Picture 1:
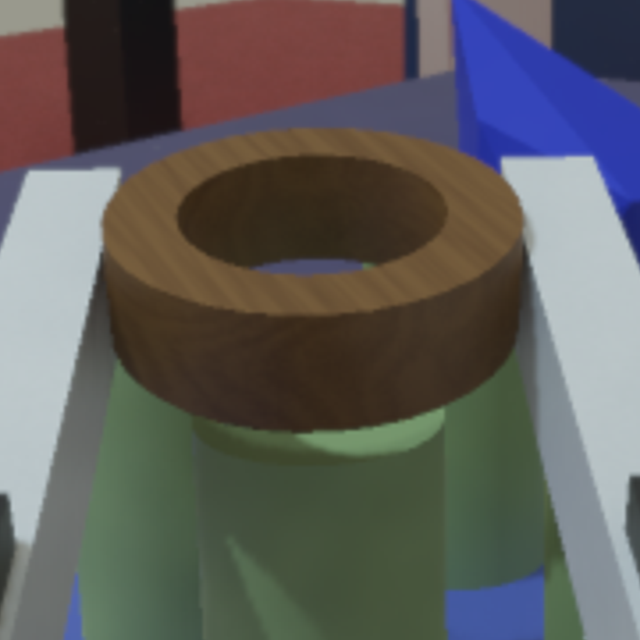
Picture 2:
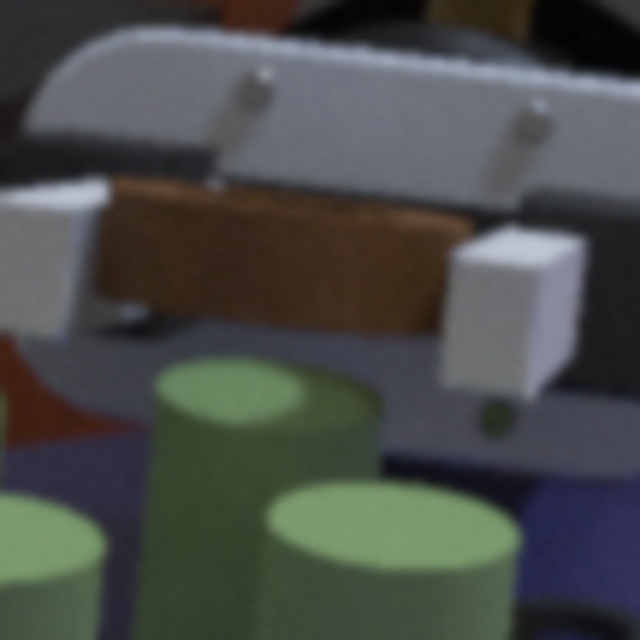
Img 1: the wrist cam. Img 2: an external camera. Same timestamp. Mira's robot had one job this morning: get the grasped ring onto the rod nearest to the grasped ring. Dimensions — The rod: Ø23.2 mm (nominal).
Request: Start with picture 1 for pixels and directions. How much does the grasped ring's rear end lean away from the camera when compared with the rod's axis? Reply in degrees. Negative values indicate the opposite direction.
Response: -12
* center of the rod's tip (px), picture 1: [317, 414]
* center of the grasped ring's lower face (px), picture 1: [314, 320]
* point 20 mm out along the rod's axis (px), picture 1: [310, 203]
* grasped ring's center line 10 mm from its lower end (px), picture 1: [312, 221]
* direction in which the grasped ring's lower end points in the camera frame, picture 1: [0.02, 0.89, 0.46]
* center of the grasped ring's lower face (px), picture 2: [277, 314]
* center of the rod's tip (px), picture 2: [271, 393]
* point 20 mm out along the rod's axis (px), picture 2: [290, 201]
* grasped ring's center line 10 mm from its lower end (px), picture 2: [289, 214]
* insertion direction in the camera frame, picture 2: [-0.11, 0.98, 0.17]
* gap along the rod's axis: 8.7 mm
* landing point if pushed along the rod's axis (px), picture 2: [269, 397]
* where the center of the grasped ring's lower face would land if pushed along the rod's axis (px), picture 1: [317, 409]
